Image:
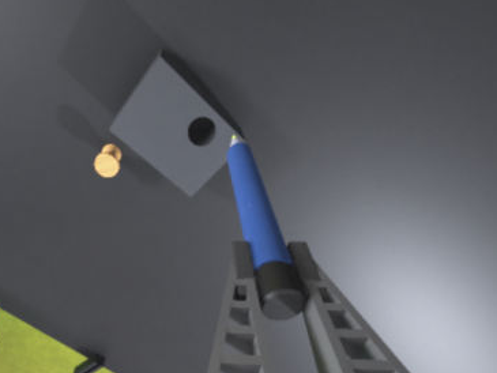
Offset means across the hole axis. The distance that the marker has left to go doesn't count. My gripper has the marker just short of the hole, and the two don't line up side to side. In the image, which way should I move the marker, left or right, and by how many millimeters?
Left, 20 mm
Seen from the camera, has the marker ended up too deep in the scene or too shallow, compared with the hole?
Too shallow
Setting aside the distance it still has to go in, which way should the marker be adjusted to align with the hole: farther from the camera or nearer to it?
Farther
